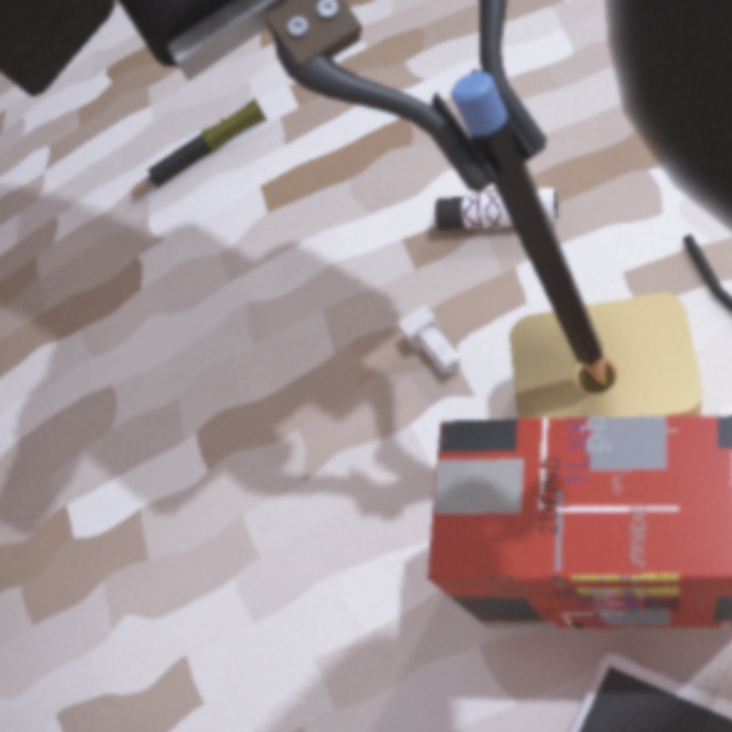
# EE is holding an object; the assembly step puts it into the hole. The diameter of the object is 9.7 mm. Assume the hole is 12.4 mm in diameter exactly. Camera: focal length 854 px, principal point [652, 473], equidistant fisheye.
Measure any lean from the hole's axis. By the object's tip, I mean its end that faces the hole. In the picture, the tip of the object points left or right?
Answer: right
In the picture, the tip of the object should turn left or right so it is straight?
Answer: left
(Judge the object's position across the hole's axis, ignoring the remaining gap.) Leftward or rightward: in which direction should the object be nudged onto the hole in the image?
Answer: Leftward
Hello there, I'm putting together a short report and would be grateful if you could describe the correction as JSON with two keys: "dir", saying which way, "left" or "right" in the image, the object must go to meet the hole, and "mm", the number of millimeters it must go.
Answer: {"dir": "left", "mm": 2}
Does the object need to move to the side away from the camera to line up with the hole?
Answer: Yes
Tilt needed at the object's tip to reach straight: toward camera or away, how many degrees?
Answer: Away, 8°
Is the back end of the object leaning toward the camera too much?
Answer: No
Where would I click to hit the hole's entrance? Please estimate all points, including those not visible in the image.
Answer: [595, 375]
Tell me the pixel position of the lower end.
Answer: [603, 384]
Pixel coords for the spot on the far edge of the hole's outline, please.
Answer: [592, 359]
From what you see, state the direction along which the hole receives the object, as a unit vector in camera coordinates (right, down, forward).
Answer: [0.03, 0.34, 0.94]
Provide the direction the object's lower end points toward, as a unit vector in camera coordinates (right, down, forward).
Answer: [0.19, 0.44, 0.88]
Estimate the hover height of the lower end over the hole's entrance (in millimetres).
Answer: 0 mm
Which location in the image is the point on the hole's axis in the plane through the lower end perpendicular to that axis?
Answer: [595, 374]
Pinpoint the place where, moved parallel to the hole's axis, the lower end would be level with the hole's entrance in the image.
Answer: [603, 384]
